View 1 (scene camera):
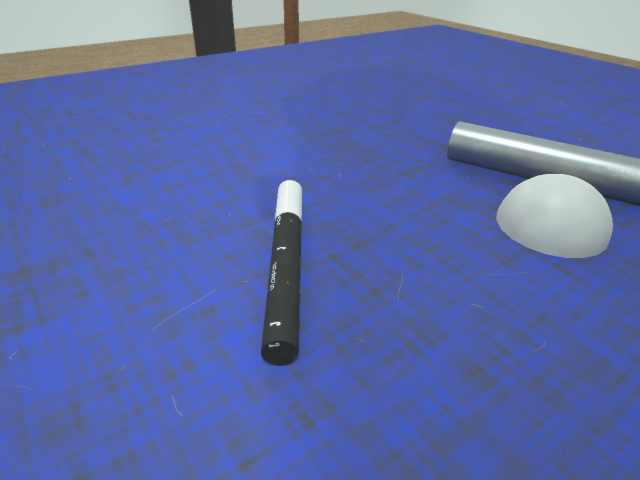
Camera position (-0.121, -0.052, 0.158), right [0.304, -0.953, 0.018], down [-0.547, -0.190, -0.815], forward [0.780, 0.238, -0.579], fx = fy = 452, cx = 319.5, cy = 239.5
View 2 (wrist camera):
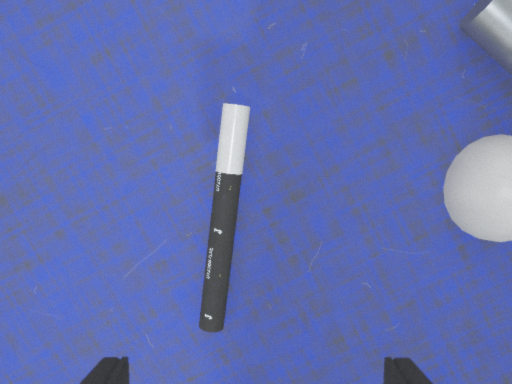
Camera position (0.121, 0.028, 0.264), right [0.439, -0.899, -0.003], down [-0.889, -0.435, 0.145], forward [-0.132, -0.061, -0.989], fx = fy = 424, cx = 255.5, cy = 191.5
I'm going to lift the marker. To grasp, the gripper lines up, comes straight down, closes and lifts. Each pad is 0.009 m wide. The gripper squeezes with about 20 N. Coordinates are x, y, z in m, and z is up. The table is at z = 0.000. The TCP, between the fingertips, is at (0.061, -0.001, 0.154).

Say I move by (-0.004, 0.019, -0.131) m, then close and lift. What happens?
The fingers miss it, and close on air.

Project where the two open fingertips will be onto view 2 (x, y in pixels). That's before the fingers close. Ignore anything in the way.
(164, 236) and (285, 236)
